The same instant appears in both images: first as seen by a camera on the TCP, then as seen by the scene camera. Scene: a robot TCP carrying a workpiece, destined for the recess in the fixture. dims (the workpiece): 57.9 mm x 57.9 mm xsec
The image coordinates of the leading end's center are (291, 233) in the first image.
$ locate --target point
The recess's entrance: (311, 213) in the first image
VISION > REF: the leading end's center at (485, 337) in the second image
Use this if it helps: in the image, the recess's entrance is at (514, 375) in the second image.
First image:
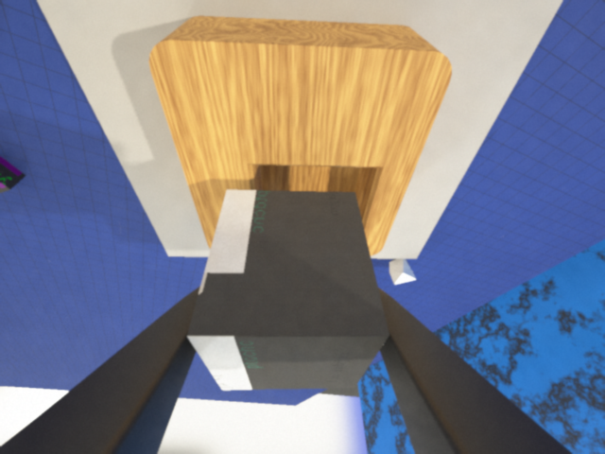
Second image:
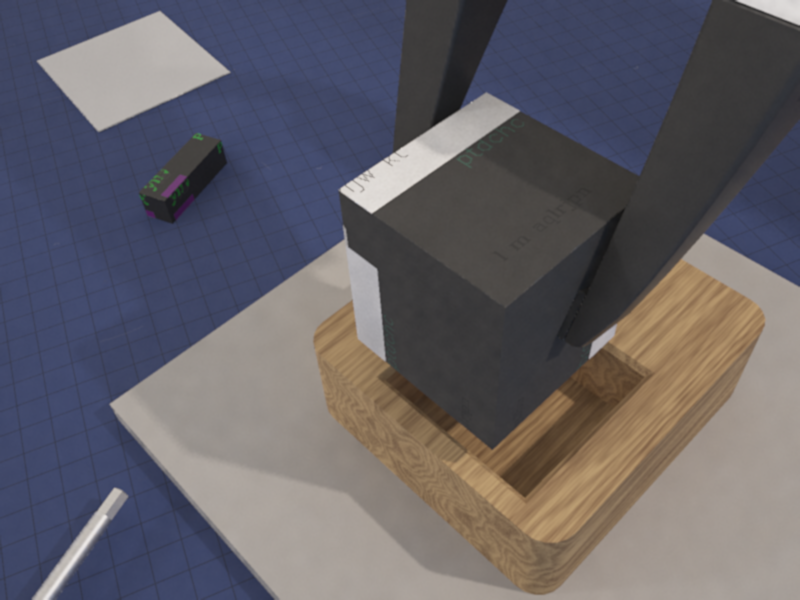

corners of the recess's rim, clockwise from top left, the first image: (251, 167), (378, 170), (355, 248), (260, 247)
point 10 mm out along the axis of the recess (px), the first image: (312, 227)
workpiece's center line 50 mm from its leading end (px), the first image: (289, 327)
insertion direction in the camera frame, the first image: [-0.02, -0.72, 0.70]
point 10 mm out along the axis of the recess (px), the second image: (516, 357)
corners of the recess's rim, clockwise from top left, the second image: (384, 376), (505, 277), (646, 373), (525, 495)
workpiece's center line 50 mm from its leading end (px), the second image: (492, 227)
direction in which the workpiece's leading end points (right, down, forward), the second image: [0.04, 0.65, 0.76]
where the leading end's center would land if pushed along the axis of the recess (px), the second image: (483, 360)
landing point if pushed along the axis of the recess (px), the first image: (291, 216)
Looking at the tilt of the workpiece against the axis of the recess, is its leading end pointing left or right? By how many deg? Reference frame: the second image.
0 degrees
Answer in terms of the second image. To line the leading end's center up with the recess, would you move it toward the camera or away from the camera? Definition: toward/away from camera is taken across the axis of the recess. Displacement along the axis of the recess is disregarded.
toward
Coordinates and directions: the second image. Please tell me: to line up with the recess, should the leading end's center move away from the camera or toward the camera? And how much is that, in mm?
toward, 4.9 mm
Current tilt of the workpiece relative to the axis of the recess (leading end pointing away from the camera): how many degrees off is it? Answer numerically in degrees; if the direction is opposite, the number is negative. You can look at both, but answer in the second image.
0
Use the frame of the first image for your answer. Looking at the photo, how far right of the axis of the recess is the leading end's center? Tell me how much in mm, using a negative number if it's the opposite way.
-11.3
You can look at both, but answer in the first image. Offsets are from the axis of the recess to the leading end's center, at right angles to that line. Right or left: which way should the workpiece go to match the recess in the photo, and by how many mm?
Right, 11.3 mm
